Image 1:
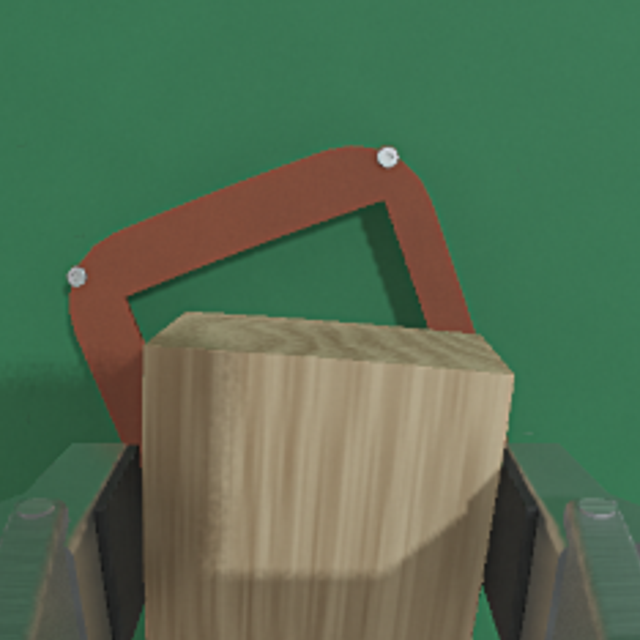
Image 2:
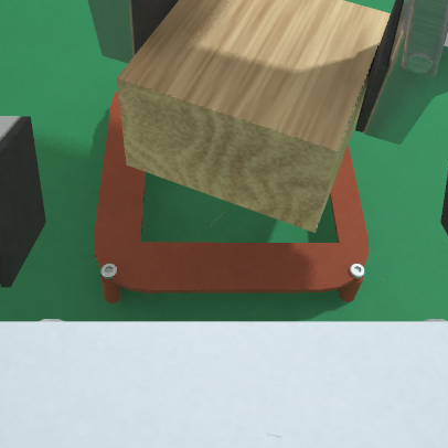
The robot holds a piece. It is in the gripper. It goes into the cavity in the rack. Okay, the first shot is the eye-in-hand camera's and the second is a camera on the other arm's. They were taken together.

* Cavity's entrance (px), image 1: [299, 376]
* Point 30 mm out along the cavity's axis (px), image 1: [291, 413]
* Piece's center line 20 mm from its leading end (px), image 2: [260, 76]
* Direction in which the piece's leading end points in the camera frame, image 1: [0.04, -0.34, 0.94]
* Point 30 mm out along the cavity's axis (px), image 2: [245, 98]
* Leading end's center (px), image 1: [322, 461]

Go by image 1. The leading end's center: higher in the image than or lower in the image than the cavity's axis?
Lower

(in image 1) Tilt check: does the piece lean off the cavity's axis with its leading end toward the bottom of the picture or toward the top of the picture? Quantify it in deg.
0.5° up

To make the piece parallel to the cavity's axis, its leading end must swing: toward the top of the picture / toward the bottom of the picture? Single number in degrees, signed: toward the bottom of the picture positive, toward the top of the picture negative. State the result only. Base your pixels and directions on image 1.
0.5
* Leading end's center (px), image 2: [253, 129]

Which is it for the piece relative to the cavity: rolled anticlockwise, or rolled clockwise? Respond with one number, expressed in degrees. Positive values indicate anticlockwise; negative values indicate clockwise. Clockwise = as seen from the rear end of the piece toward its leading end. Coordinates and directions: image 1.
-24.1

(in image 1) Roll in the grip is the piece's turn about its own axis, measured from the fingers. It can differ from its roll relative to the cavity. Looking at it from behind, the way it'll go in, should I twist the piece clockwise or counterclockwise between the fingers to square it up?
counterclockwise

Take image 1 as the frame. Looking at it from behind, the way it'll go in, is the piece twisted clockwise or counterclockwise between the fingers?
clockwise
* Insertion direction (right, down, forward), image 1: [0.03, -0.33, 0.94]
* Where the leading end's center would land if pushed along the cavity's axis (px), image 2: [244, 191]
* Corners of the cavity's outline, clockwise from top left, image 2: [150, 98], [314, 103], [339, 242], [140, 242]
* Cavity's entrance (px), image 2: [237, 165]

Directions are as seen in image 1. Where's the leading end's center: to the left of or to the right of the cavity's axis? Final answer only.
Right

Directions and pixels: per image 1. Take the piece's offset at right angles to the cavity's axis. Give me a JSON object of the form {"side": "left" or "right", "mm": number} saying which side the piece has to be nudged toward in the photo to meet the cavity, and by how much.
{"side": "left", "mm": 5.5}
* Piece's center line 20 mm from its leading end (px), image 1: [318, 503]
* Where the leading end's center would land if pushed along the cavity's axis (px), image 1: [325, 418]
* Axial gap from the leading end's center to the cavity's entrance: 28.6 mm

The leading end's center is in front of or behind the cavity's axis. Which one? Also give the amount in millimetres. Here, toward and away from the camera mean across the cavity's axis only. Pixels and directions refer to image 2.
10.2 mm in front
